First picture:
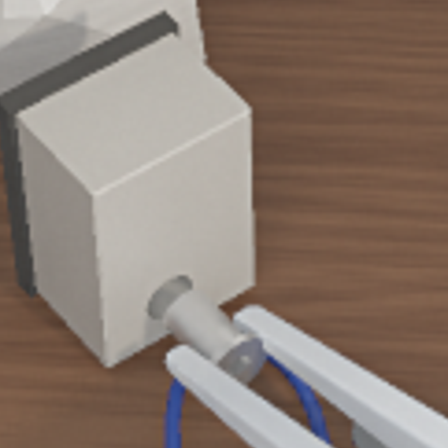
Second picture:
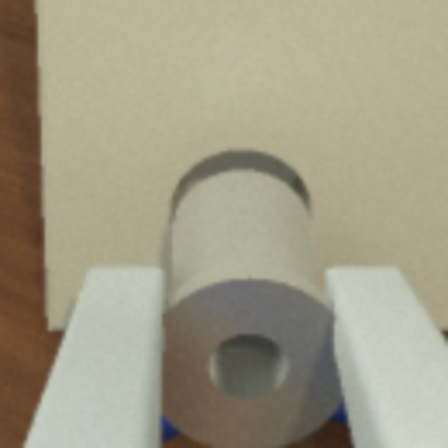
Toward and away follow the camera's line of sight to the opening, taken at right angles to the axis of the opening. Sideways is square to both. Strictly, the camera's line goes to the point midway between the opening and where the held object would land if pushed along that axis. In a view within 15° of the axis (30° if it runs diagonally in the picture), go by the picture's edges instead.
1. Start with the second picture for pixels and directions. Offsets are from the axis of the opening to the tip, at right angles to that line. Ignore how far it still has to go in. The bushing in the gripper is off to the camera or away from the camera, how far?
To the camera, 1.9 mm.
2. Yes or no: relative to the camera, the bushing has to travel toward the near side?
No
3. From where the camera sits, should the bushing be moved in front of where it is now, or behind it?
behind
